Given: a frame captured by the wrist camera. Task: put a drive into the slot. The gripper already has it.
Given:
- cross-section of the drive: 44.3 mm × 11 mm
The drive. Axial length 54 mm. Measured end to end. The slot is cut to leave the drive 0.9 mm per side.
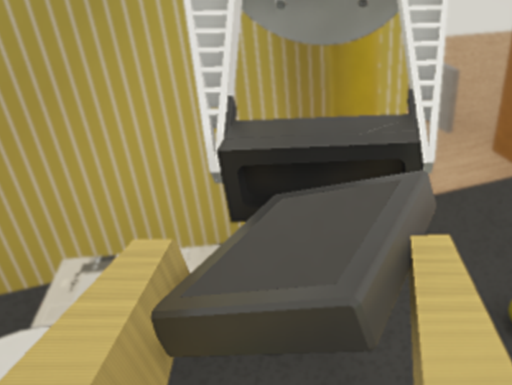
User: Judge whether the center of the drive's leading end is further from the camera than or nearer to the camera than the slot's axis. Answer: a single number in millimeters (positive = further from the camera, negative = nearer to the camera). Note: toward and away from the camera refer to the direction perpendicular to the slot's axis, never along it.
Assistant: -0.4

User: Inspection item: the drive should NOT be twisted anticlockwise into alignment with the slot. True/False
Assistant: True

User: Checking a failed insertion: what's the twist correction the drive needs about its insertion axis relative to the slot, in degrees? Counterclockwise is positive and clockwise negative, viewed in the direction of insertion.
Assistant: -15°

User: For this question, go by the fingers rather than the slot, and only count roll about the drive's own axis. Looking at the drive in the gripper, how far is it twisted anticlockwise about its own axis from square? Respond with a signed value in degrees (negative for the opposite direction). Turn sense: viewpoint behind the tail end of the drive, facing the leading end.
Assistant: 16

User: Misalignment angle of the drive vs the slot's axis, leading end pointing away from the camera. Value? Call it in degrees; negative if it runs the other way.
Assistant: -2
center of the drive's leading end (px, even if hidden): (352, 201)
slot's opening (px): (323, 183)
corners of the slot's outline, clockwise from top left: (235, 165), (405, 158), (405, 200), (243, 208)
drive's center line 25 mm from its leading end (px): (315, 249)
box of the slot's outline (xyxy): [235, 158, 405, 208]
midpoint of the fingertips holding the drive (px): (297, 256)
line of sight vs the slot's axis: 24°
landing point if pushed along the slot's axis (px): (351, 182)
